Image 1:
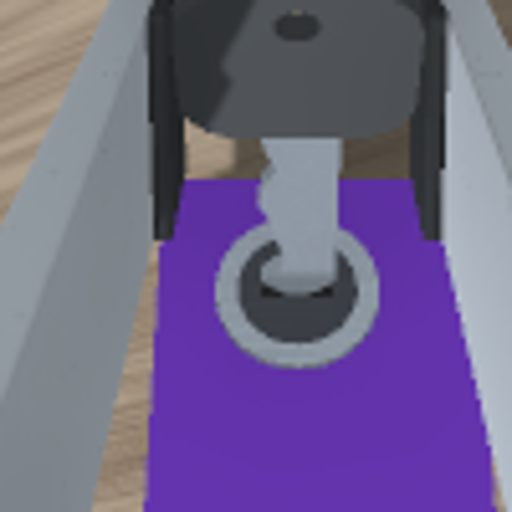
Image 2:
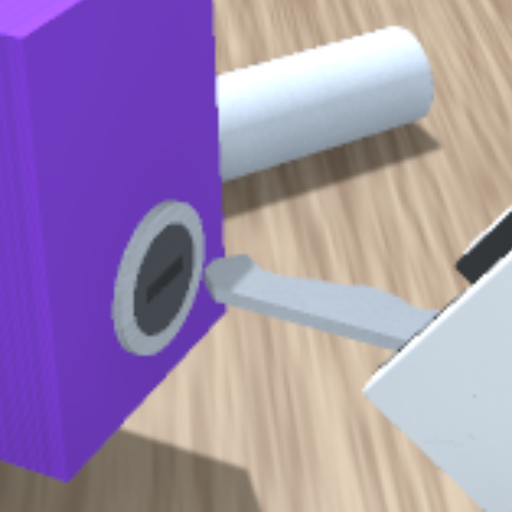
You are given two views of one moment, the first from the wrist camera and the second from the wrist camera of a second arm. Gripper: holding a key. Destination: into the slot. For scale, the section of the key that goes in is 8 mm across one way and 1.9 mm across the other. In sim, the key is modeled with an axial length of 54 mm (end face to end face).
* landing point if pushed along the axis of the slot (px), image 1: (297, 312)
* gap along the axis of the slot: 6 mm
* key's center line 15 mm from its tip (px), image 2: (321, 301)

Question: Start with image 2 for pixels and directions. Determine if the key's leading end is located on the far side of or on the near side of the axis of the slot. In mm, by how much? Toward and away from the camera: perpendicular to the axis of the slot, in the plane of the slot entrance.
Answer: 2 mm to the near side
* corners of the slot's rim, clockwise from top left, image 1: (261, 280), (333, 280), (333, 297), (261, 297)
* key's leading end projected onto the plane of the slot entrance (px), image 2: (163, 258)
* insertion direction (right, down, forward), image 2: [-0.91, -0.17, 0.39]
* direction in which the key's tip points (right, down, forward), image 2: [-0.91, -0.17, 0.39]
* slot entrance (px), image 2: (164, 279)
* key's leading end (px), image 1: (297, 286)
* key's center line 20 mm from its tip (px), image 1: (297, 194)

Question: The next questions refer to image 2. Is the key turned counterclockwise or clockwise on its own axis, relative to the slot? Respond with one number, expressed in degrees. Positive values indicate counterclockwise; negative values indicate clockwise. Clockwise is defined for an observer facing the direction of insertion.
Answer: 0.1
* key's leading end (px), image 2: (209, 270)

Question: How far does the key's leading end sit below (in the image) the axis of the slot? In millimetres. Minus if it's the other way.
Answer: -2

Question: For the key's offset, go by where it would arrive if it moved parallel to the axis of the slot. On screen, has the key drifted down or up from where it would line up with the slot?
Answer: Up
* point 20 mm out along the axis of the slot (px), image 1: (297, 201)
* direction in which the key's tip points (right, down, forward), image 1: [0.02, 0.56, 0.83]
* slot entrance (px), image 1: (297, 288)
